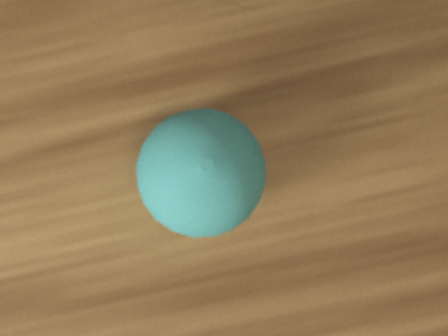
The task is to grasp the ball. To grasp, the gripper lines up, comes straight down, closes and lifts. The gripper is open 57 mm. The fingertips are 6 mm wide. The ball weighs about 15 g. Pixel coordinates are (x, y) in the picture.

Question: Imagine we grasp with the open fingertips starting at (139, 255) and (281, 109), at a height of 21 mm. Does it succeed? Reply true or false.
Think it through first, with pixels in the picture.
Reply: Way in: clear.
The fingers overlap it by 15 mm from their tips.
Width at the pads: 35 mm
Once gripped, the pads press on it about 15° from head-on.
Weight: about 15 g
Center of mass: (200, 173), 4 mm horizontally from the middle of where it's gripped
The pads can hold that.
Answer: true
